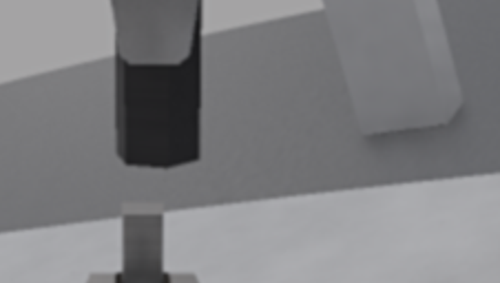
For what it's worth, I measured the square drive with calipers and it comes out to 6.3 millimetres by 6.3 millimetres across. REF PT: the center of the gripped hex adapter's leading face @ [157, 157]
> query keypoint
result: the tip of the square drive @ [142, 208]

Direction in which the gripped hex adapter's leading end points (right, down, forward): [0.00, 0.92, 0.40]
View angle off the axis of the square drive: 72°
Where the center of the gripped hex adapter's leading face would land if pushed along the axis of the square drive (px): [157, 207]

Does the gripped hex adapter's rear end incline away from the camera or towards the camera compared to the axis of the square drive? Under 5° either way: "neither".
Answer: neither

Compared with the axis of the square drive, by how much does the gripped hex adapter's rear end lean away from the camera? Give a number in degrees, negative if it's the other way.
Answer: 0

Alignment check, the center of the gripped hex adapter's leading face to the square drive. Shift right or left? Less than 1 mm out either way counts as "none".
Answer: Left

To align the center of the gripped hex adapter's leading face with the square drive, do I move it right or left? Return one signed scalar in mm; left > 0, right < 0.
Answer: 2

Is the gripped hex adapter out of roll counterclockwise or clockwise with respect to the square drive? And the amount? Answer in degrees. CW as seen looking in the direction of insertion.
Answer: Clockwise, 17°
